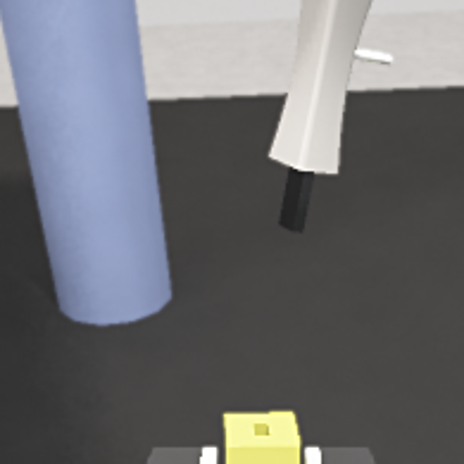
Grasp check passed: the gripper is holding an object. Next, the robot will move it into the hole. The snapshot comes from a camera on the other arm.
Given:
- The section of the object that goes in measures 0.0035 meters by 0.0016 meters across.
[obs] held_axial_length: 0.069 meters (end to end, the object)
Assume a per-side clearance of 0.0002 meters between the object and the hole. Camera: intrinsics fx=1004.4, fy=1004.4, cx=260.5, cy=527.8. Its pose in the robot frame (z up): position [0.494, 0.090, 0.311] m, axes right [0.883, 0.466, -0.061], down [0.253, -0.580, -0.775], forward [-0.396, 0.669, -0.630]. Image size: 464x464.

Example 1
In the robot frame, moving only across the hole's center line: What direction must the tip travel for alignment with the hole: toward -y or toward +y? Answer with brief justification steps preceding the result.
Move to the right ≈ -3.6 mm, along [0.89, 0.45, -0.06]
Move away from the viewer ≈ -1.2 mm, along [-0.45, 0.87, -0.19]
y: -3.6 × 0.45 + -1.2 × 0.87 = -2.7 mm
Answer: -y

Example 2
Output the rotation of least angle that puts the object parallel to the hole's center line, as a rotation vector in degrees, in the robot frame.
[5, -9, 2]

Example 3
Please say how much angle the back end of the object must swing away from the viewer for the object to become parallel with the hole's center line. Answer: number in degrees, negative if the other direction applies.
0

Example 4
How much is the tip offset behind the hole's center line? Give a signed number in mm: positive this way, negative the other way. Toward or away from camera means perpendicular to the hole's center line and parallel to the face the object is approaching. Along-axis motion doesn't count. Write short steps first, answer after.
Tip at (290, 228), hole at (261, 429)
Gap along the axis ≈ 27.0 mm
Pushed straight in, it lands at (287, 426)
Its miss has a component of 3.3 px away from the viewer
Scale that way ≈ 2.77 px/mm
Offset = 3.3 / 2.77 = 1.2 mm
Answer: 1.2

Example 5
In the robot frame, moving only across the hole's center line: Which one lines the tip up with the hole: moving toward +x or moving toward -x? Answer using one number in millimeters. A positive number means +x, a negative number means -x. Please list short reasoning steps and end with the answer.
Move to the right ≈ -3.6 mm, along [0.89, 0.45, -0.06]
Move away from the viewer ≈ -1.2 mm, along [-0.45, 0.87, -0.19]
x: -3.6 × 0.89 + -1.2 × -0.45 = -2.7 mm
Answer: -2.7

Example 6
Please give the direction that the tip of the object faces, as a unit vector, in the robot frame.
[-0.13, -0.28, -0.95]

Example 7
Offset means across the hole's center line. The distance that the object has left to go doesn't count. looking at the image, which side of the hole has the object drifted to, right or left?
right

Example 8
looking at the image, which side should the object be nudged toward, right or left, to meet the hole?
left

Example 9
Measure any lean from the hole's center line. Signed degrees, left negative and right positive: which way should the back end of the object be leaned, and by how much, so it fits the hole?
-10°

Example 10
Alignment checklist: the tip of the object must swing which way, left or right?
right
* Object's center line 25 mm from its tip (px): (333, 11)
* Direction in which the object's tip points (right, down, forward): [-0.18, 0.87, 0.47]
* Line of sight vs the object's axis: 79°
